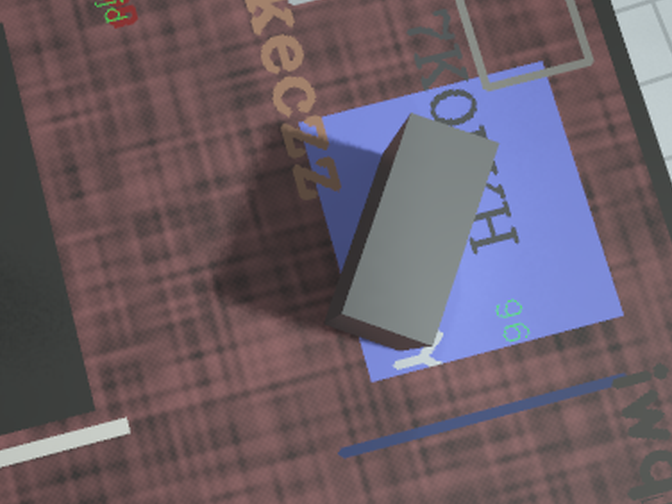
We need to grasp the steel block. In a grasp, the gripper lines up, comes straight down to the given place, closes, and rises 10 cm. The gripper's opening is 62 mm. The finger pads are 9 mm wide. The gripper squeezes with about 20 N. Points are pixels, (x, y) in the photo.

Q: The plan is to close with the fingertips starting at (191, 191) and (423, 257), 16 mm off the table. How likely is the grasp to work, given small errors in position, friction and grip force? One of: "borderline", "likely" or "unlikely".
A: unlikely
